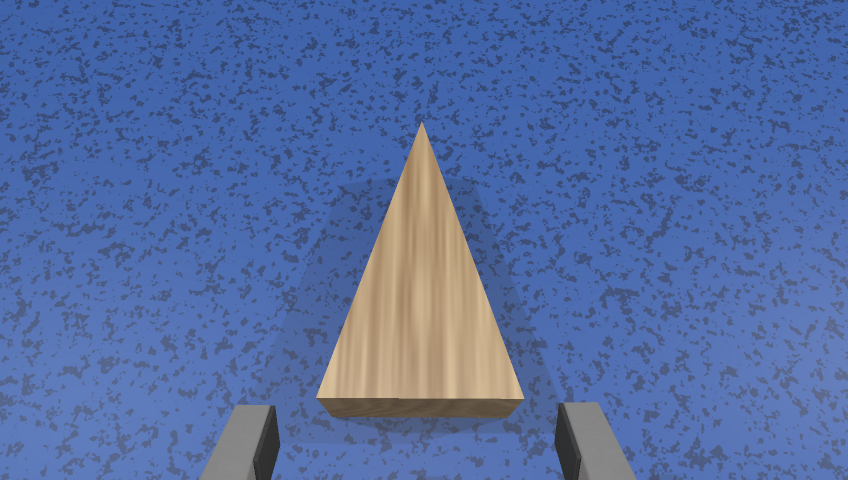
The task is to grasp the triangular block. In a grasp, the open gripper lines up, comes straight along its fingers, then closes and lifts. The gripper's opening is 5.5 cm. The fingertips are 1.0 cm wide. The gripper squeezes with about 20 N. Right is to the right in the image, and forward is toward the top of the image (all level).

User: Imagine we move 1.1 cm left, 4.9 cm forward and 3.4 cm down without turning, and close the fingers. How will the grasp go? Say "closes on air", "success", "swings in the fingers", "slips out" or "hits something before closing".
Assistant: hits something before closing

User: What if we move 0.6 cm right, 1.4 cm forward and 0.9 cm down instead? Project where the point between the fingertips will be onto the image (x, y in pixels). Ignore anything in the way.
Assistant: (444, 363)

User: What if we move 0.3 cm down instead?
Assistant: (417, 426)
